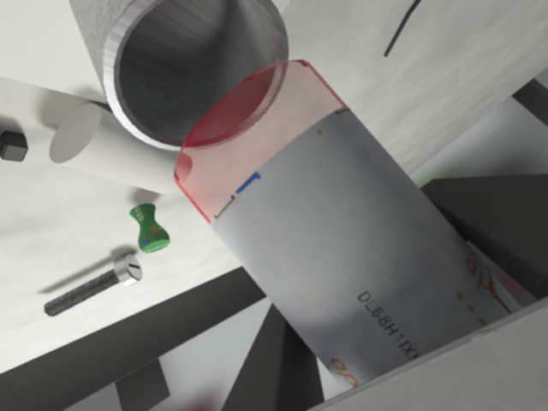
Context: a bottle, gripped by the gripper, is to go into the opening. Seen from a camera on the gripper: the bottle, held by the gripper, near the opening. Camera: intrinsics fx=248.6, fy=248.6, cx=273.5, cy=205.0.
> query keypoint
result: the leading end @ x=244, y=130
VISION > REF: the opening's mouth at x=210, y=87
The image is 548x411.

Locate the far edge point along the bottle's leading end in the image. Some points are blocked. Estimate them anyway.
x=252, y=150
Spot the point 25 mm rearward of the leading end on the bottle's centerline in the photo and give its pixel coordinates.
x=290, y=185
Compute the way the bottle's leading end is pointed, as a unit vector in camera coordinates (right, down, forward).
[-0.64, -0.77, 0.04]
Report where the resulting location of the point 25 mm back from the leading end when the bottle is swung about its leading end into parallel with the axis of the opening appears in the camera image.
x=279, y=187
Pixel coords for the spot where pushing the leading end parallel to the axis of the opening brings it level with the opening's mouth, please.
x=215, y=84
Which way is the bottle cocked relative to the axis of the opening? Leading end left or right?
Left
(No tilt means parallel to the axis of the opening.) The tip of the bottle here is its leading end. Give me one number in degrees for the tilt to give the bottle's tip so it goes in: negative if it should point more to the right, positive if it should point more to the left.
-8°
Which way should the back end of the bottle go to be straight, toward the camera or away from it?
Toward the camera, by 17°.
